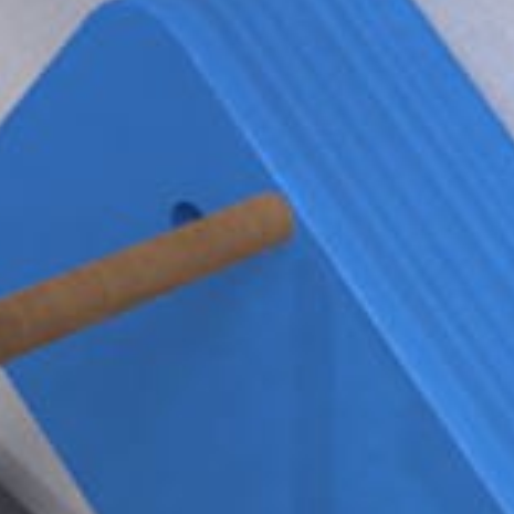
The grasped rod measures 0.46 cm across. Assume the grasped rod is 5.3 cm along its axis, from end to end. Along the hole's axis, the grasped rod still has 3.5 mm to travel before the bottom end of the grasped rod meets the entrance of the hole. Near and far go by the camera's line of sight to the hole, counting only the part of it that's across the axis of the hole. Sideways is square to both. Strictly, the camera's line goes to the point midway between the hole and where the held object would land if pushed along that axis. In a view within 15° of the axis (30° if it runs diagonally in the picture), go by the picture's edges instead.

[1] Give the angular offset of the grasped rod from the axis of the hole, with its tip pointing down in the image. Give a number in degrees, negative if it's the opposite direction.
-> 4
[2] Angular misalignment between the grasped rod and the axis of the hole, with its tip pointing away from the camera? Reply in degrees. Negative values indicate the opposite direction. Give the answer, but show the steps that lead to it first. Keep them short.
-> If it were straight, the grasped rod would be seen about 47° from end-on
It's seen about 53° from end-on
Its back end leans 53 - 47 = 6° farther from the camera, so its tip points closer to the camera
Answer: -6
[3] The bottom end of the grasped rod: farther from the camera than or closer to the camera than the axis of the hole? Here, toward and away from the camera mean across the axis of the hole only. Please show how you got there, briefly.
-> Tip at [281, 214], hole at [189, 226]
Gap along the axis ≈ 3.5 mm
Pushed straight in, it lands at [308, 201]
Its miss has a component of 117.1 px closer to the camera
Scale that way ≈ 7.55 px/mm
Offset = 117.1 / 7.55 = 15.5 mm
Answer: Closer
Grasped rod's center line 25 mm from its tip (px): [37, 316]
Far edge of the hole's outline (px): [174, 233]
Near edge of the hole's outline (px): [204, 218]
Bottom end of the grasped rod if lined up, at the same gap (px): [163, 239]
